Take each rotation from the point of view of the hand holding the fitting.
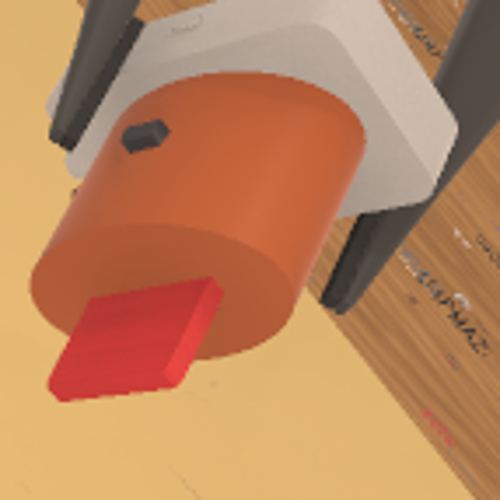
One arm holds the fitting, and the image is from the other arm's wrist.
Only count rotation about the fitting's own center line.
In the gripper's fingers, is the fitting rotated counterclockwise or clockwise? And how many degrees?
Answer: counterclockwise, 30 deg
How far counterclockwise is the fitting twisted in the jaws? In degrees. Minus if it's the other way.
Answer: 30
